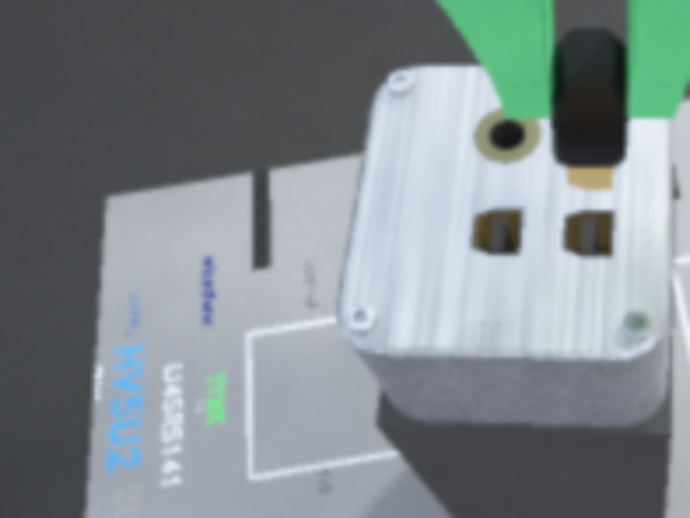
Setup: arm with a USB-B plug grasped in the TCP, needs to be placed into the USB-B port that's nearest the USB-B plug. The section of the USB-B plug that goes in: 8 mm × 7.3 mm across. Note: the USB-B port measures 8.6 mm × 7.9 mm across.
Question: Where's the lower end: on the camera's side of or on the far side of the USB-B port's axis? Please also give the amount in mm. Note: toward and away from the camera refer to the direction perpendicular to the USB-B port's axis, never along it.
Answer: Far side, 3.1 mm
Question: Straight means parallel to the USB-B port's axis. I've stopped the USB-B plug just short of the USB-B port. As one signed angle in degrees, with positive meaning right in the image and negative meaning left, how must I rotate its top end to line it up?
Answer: -3°
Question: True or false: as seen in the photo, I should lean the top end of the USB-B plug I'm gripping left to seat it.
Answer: True
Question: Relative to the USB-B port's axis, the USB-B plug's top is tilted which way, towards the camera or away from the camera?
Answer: Towards
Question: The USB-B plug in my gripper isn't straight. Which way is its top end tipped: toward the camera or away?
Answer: Toward the camera.
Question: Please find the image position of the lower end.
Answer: (589, 169)
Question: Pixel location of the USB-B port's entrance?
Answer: (588, 233)
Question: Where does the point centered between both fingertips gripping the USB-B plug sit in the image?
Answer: (589, 77)
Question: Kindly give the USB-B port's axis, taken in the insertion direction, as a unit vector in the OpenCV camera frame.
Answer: [0.06, 0.42, 0.91]
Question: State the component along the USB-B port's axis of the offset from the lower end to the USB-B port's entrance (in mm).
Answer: 14.8 mm
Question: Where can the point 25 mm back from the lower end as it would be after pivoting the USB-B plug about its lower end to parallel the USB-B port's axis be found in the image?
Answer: (579, 66)
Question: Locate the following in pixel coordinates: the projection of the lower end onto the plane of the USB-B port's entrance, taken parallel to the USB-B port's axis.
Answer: (594, 216)
